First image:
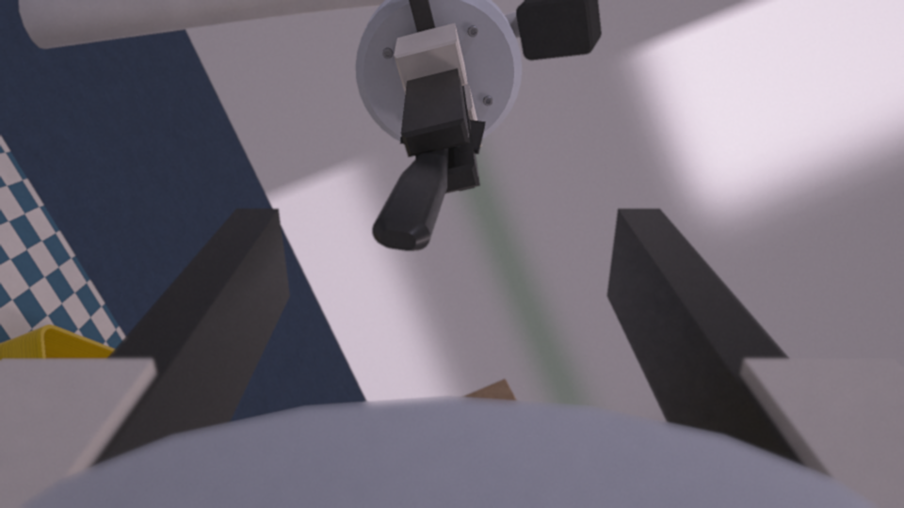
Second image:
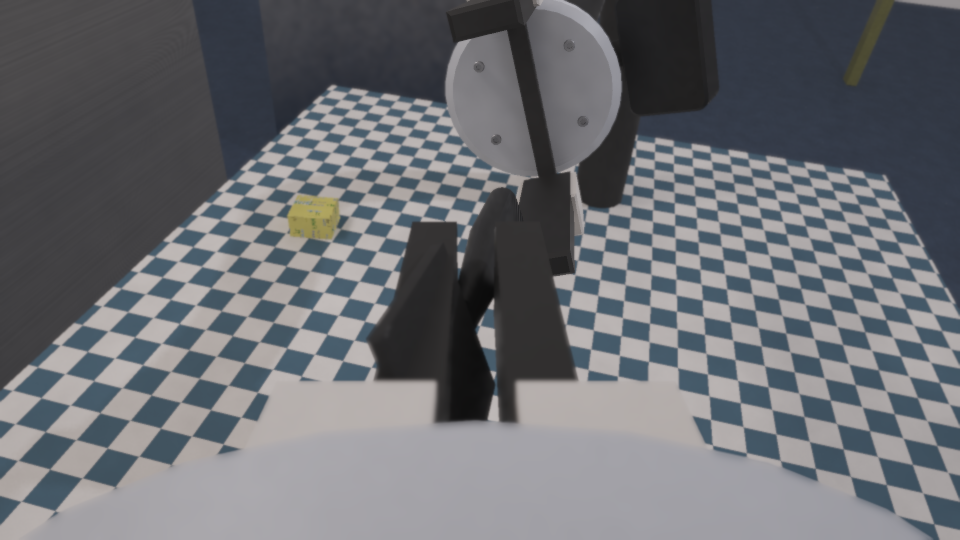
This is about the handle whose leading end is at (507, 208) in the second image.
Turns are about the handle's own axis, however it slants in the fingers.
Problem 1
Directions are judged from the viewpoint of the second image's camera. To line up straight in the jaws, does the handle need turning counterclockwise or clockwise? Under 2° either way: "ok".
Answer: Clockwise
